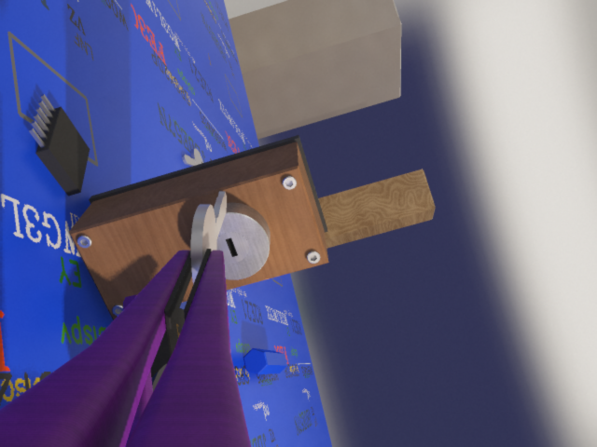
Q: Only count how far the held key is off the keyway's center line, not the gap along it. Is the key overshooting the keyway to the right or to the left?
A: left
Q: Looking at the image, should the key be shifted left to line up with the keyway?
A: No
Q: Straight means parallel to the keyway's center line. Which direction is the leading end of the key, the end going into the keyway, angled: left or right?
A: right
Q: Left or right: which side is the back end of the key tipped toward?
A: Left
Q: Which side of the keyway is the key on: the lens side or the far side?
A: the lens side
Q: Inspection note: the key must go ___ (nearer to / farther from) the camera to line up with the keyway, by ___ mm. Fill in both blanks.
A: Farther from, 28 mm
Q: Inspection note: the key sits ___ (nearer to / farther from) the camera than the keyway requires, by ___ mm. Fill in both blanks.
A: Nearer to, 28 mm
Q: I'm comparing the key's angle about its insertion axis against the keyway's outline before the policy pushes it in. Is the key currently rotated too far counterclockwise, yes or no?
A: No.
